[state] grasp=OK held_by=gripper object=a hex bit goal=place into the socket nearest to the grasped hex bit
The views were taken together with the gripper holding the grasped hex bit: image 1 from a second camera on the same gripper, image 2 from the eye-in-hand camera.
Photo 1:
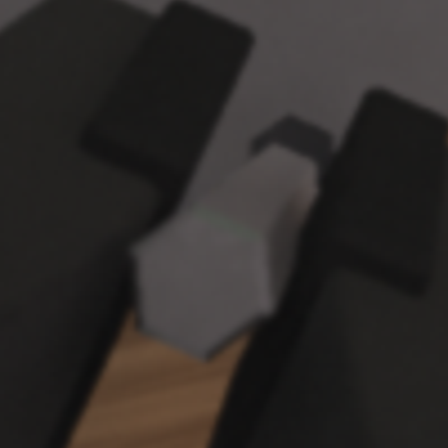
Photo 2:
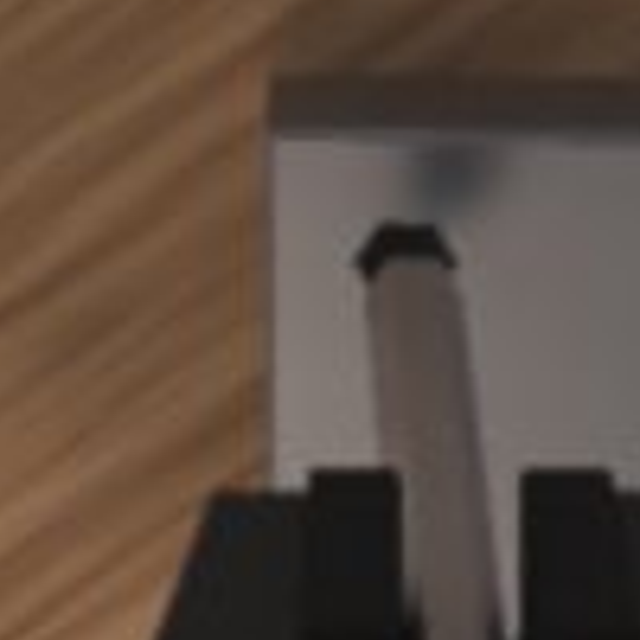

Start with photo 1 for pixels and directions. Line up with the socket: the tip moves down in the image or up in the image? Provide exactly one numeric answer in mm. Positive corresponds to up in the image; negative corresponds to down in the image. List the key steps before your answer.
Tip at (277, 188), socket at (292, 162)
Gap along the axis ≈ 5.2 mm
Pushed straight in, it lands at (280, 174)
Its miss has a component of 12.3 px down in the image
Scale that way ≈ 14.6 px/mm
Offset = 12.3 / 14.6 = 0.8 mm
Final answer: 0.8
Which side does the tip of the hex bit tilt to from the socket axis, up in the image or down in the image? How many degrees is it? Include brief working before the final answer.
Tip at (277, 188)
50 mm back along its center line: (215, 264)
If it were straight, that would be at (229, 409)
The difference has a component of 143.5 px up in the image
At about 24.28 px/mm, that's 143.5 / 24.28 = 5.9 mm
Its tail end leans asin(5.9 / 50) = 7° that way, so its tip points down in the image
Final answer: down, 7°
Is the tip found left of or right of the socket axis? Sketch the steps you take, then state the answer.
Tip at (277, 188), socket at (292, 162)
Gap along the axis ≈ 5.2 mm
Pushed straight in, it lands at (280, 174)
Its miss has a component of 11.9 px left
Scale that way ≈ 14.65 px/mm
Offset = 11.9 / 14.65 = 0.8 mm
Final answer: left
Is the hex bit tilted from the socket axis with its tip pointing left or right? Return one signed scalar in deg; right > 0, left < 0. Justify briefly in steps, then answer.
Tip at (277, 188)
50 mm back along its center line: (215, 264)
If it were straight, that would be at (229, 409)
The difference has a component of 14.4 px left
At about 24.38 px/mm, that's 14.4 / 24.38 = 0.6 mm
Its tail end leans asin(0.6 / 50) = 1° that way, so its tip points right
Final answer: 1
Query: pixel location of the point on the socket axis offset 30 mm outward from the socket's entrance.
(274, 256)
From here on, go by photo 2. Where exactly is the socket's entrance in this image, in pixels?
(405, 263)
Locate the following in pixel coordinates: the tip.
(412, 289)
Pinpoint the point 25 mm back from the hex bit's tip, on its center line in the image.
(442, 564)
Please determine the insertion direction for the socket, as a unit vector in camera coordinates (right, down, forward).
[0.00, -0.50, 0.87]
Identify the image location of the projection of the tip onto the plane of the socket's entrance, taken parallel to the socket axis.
(411, 247)
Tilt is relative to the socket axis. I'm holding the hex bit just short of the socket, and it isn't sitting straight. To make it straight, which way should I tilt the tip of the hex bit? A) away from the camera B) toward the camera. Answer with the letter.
A
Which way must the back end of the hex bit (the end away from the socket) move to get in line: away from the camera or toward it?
Toward it
